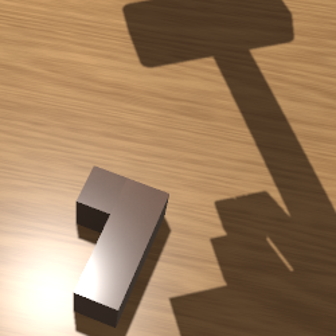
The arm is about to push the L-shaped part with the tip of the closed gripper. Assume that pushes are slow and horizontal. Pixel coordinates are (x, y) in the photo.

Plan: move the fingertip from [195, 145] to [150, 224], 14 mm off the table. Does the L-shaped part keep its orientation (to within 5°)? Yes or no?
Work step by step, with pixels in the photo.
In the photo, it goes mostly down.
The center of mass is at [117, 241].
The push's line passes right of the center of mass.
Pushing down, right of the center of mass, turns it clockwise.
Answer: No
